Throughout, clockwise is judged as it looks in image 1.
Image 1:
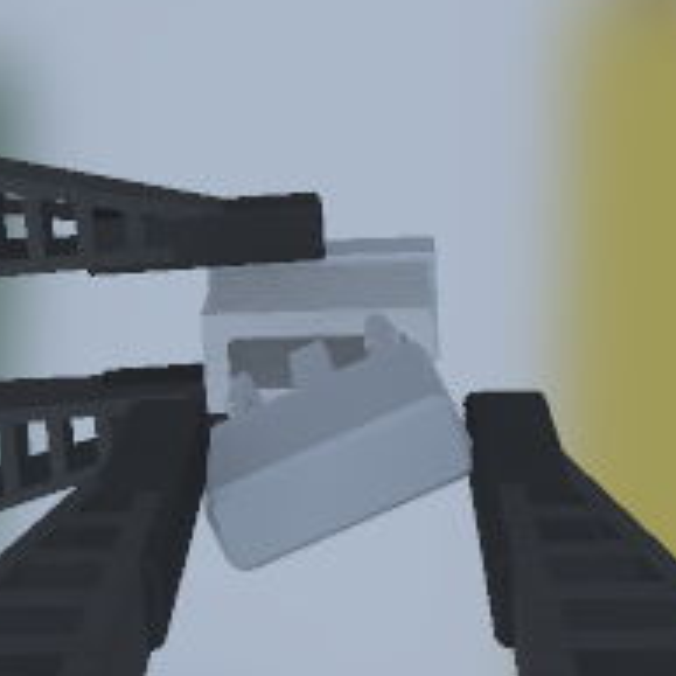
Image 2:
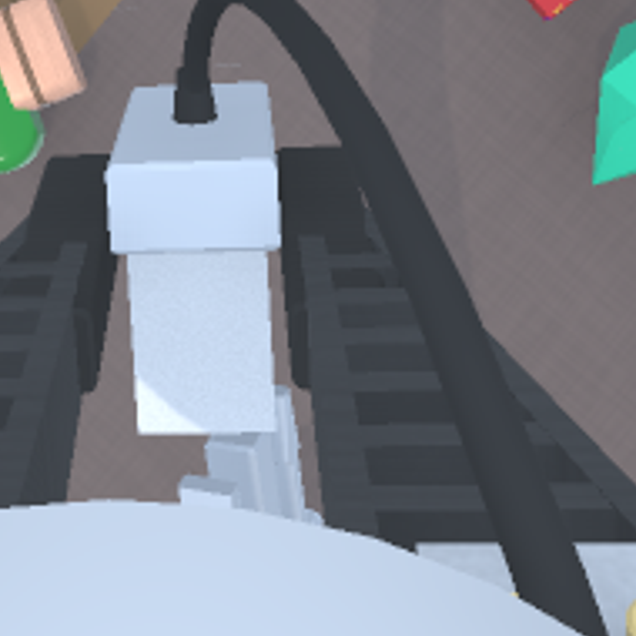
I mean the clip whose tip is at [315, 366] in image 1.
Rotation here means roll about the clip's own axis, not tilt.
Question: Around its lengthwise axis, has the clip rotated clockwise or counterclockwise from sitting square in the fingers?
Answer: counterclockwise
